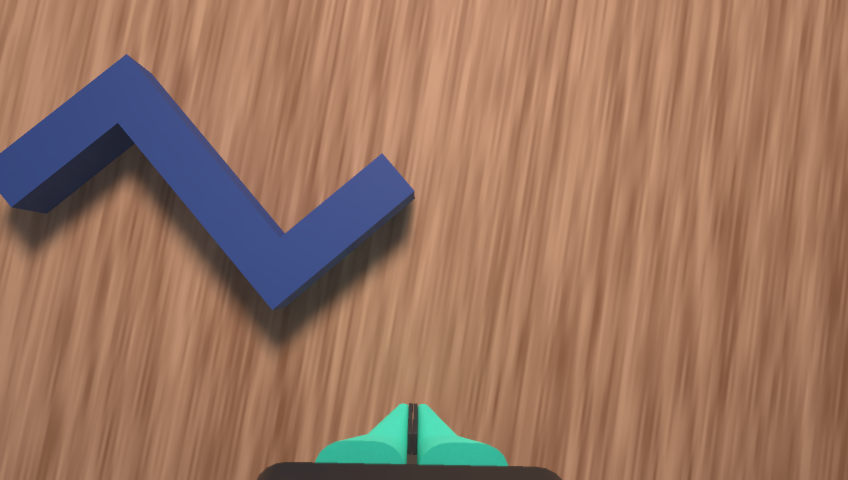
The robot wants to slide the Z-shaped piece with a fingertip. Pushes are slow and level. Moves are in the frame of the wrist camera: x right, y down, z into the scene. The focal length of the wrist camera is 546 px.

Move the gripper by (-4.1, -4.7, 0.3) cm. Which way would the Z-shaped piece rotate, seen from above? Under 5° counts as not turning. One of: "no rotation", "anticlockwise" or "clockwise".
no rotation

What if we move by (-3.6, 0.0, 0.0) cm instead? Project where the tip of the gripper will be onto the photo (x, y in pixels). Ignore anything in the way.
(294, 412)

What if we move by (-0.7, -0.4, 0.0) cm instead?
(389, 400)

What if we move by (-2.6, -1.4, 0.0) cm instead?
(326, 365)
